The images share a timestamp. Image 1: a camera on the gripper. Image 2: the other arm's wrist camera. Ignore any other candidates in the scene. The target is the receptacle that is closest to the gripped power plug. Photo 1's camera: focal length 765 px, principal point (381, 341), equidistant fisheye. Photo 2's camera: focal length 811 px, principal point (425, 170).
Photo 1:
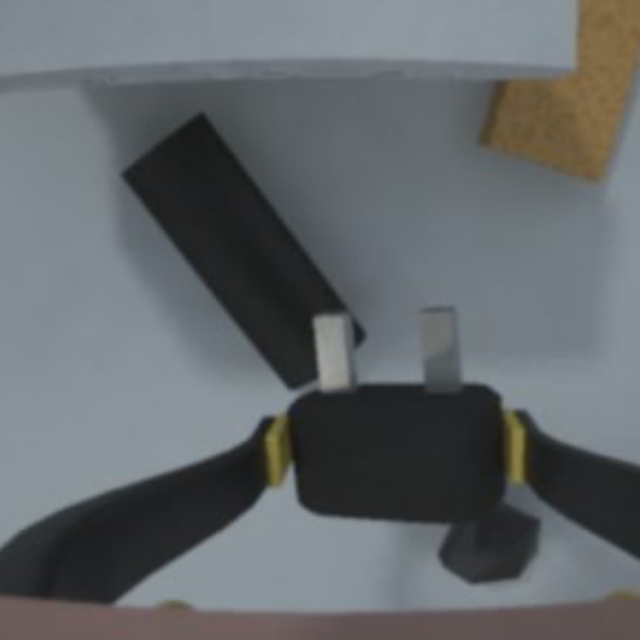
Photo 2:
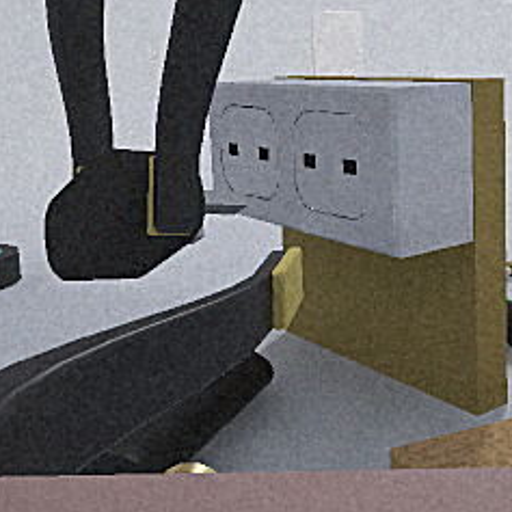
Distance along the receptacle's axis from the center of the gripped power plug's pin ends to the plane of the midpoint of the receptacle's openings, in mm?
44 mm

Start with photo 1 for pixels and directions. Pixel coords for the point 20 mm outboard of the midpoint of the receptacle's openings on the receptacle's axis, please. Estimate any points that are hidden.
(332, 190)

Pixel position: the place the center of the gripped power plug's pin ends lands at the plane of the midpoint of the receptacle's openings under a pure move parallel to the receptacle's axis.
(386, 75)

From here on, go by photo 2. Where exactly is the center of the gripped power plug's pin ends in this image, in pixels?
(219, 219)

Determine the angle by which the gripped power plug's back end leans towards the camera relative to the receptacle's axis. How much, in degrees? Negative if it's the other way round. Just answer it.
6.5

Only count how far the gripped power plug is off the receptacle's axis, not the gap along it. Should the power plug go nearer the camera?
No

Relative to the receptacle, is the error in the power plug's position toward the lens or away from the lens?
Toward the lens

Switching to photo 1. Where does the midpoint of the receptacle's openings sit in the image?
(332, 74)

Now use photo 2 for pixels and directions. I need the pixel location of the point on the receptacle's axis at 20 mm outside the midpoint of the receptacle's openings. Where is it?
(274, 171)

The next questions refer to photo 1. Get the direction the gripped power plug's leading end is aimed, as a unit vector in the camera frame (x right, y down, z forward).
[-0.09, -0.98, -0.15]

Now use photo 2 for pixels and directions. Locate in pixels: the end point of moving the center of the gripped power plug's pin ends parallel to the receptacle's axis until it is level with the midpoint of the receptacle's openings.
(349, 197)

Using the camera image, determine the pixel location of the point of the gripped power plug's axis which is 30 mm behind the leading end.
(114, 216)

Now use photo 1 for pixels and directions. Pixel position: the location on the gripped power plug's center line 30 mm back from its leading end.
(397, 459)

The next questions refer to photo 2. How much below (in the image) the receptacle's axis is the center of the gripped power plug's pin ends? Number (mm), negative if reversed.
11

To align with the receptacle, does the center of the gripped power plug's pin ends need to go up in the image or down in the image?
up

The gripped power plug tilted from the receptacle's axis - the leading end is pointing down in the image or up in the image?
down

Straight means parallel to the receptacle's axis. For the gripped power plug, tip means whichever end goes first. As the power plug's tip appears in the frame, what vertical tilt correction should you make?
Tip tilted up

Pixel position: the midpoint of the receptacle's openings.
(329, 163)

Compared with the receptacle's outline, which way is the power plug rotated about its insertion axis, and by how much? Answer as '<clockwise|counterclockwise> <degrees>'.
counterclockwise 30.1

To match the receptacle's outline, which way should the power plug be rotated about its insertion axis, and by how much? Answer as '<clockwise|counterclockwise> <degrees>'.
clockwise 30.1

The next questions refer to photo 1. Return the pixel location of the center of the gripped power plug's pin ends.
(383, 310)

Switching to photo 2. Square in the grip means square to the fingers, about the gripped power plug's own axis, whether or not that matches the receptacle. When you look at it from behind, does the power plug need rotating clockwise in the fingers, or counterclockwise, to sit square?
clockwise

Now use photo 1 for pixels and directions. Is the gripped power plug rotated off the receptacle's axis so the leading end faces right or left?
left
